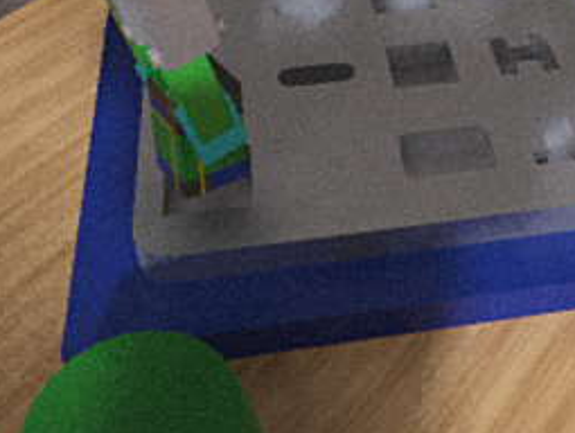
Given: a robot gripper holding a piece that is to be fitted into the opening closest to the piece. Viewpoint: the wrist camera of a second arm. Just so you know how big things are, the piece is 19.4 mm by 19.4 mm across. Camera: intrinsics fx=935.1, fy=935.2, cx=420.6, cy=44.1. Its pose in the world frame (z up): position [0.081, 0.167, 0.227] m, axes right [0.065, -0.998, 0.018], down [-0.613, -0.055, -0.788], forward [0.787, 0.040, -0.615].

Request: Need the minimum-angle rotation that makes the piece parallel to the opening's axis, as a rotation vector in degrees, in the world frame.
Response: [0, -10, 0]
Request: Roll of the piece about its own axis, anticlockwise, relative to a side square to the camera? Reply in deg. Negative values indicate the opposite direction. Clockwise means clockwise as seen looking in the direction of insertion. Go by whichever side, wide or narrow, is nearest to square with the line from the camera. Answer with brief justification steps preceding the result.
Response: Across its tip, its midline runs from [173, 183] to [230, 162]
Square to the camera, that would run from [170, 177] to [234, 169]
So it's rolled about 22° anticlockwise
Answer: 22
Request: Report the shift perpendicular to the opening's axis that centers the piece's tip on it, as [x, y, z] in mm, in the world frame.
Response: [1.4, -0.9, 0.0]
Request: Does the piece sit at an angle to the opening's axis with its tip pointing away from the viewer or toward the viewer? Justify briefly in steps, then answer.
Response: Tip at [202, 173]
10 mm back along its center line: [199, 144]
If it were straight, that would be at [198, 148]
The difference has a component of 3.6 px away from the viewer
At about 2.38 px/mm, that's 3.6 / 2.38 = 1.5 mm
Its top leans asin(1.5 / 10) = 9° that way, so its tip points toward the viewer
Answer: toward
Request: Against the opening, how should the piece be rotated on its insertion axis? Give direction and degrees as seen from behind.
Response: Clockwise 26°
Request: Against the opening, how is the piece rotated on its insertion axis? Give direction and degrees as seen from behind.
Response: Anticlockwise 26°
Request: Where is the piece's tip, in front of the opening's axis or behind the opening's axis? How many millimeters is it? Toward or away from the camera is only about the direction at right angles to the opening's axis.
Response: in front, 1.0 mm
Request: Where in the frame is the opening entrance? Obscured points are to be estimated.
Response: [208, 178]
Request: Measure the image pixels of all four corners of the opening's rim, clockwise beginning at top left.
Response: [165, 153], [250, 143], [253, 205], [162, 216]
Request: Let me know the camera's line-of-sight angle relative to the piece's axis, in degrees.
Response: 54°
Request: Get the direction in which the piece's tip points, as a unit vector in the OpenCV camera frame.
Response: [-0.03, 0.88, 0.48]
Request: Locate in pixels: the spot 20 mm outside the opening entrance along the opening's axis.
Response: [199, 129]
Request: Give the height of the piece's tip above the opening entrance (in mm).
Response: 3.6 mm
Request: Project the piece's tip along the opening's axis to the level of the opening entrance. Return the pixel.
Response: [204, 181]
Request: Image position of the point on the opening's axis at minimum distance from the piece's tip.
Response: [206, 169]
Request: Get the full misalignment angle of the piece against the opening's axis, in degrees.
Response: 10°
